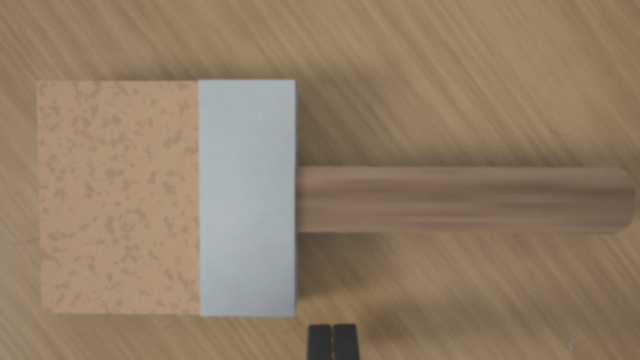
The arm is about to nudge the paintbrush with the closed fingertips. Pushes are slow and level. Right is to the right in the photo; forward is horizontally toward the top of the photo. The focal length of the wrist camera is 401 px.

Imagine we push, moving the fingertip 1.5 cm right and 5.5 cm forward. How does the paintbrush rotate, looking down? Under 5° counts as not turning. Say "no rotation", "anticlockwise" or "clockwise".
anticlockwise

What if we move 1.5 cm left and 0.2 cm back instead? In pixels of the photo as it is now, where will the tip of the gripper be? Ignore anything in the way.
[282, 348]
